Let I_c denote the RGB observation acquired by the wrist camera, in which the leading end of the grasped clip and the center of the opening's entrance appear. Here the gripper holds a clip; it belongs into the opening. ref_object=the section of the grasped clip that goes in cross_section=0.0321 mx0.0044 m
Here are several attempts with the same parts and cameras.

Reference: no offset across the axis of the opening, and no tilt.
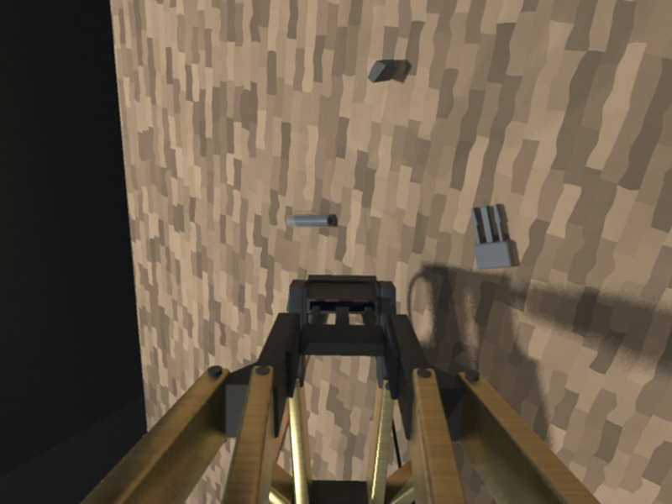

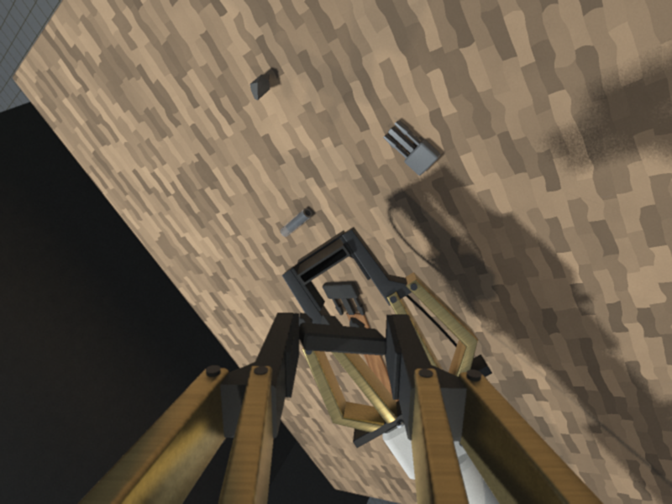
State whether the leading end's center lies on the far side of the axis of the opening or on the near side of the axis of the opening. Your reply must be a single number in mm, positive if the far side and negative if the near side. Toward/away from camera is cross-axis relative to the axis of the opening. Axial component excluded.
+7
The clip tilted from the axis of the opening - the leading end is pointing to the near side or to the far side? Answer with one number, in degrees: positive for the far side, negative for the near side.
+10
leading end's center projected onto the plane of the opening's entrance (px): [330, 276]

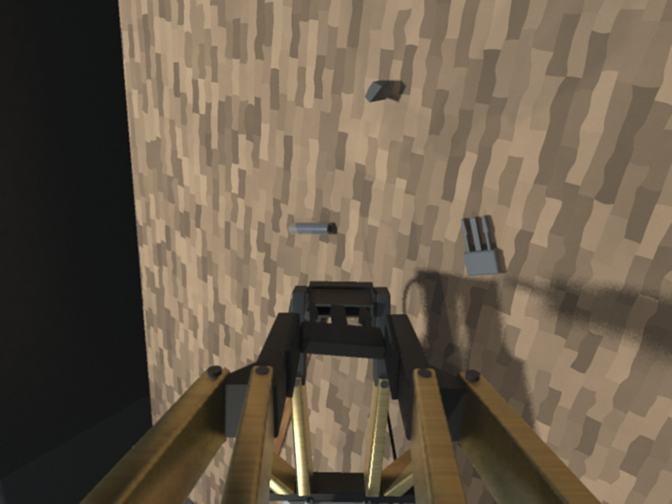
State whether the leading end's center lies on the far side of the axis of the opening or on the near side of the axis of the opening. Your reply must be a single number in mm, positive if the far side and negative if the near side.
-11
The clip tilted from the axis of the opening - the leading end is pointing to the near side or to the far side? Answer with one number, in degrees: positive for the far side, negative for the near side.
-2
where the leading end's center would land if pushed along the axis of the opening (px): [337, 291]
